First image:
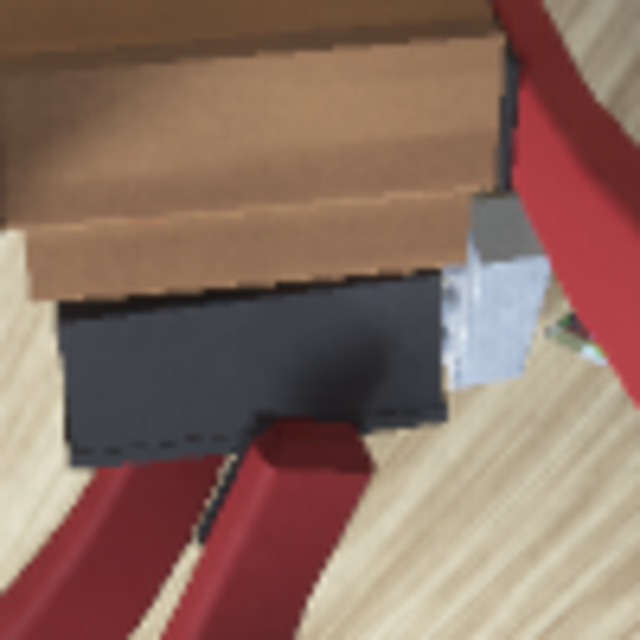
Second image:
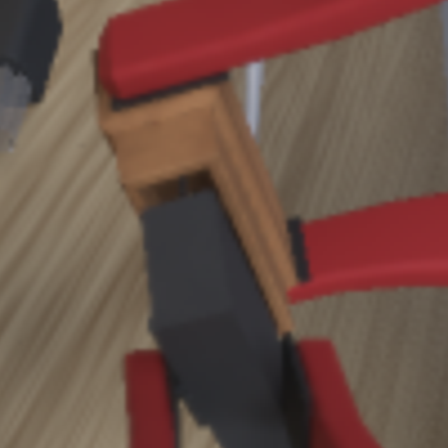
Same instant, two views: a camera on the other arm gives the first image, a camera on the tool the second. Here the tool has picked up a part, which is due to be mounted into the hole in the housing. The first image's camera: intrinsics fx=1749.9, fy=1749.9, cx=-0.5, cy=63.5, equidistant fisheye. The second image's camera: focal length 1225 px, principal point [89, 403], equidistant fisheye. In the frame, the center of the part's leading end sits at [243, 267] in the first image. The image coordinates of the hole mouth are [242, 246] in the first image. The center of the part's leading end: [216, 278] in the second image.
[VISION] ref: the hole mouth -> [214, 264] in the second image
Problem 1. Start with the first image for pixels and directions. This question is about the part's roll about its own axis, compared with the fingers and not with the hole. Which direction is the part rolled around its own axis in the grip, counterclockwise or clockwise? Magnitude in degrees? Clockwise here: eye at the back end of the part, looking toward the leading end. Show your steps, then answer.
Across its leading end, its midline runs from [52, 290] to [431, 242]
Square in the fingers, that would run from [63, 325] to [411, 210]
So it's rolled about 18° counterclockwise
Answer: Counterclockwise, 18 degrees

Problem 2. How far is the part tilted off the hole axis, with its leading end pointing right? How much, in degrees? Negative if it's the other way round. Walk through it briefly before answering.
Leading end at [243, 267]
10 mm back along its center line: [249, 355]
If it were straight, that would be at [244, 356]
The difference has a component of 5.2 px right
At about 11.21 px/mm, that's 5.2 / 11.21 = 0.5 mm
Its back end leans asin(0.5 / 10) = 3° that way, so its leading end points left
Answer: -3

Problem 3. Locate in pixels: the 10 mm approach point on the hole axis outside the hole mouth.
[243, 337]

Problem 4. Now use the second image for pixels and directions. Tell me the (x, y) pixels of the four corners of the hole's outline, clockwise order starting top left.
[136, 188], [208, 167], [280, 329], [218, 346]

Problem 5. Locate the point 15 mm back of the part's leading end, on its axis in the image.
[231, 382]

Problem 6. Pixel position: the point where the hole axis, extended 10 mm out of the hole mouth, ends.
[223, 328]

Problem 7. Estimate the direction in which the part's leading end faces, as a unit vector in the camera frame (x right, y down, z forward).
[-0.06, -0.85, 0.52]

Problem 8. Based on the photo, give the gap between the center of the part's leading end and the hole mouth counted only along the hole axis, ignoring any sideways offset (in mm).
2.2 mm

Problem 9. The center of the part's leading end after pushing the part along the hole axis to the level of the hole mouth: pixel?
[214, 264]

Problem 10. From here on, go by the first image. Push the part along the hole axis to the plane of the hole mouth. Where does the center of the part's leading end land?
[243, 246]
